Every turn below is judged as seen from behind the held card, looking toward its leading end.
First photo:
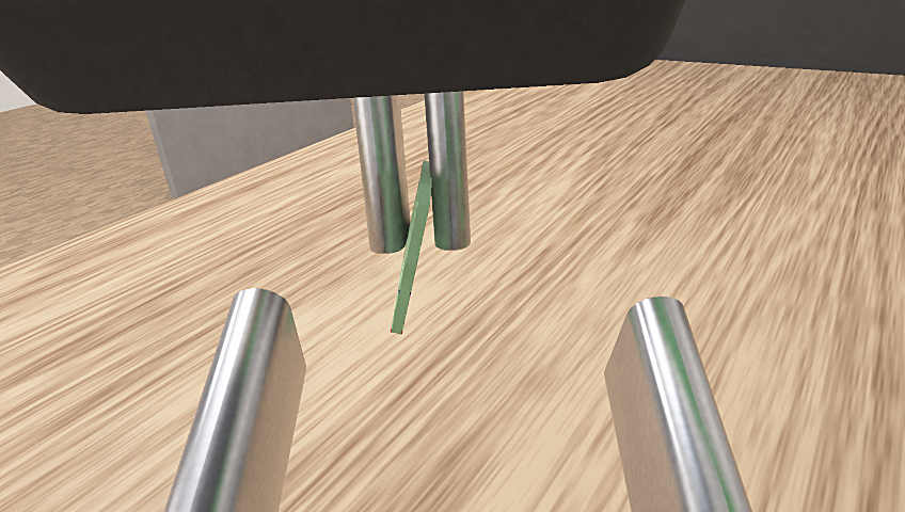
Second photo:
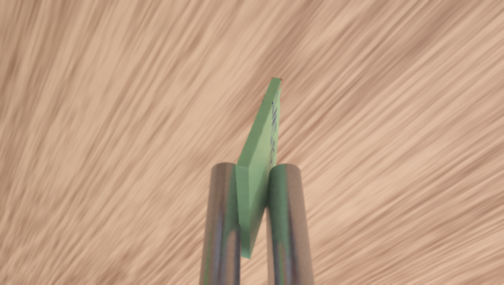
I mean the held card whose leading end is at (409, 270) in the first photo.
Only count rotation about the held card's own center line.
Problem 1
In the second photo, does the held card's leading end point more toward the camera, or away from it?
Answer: toward
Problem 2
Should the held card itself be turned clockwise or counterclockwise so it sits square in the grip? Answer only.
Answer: clockwise
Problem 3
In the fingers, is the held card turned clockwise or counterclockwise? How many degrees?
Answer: 16° counterclockwise
